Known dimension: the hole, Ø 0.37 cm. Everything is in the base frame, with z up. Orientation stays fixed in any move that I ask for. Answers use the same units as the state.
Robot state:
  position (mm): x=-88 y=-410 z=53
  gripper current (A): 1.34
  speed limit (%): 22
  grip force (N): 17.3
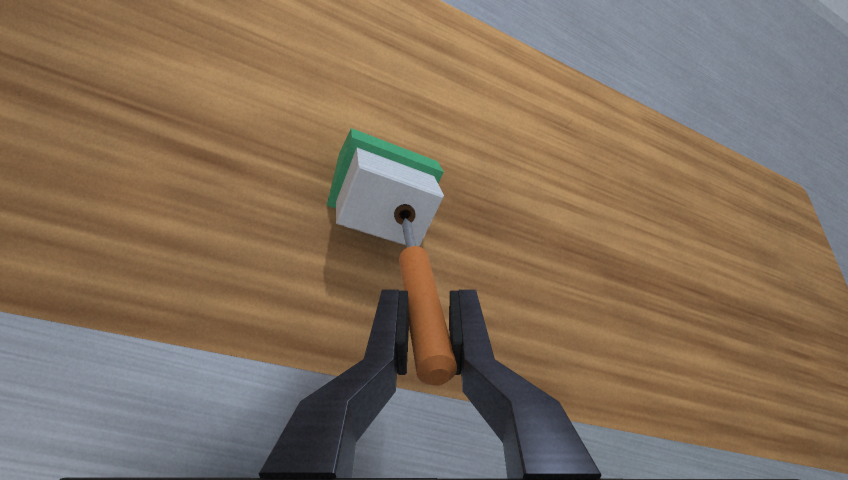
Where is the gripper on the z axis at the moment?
53
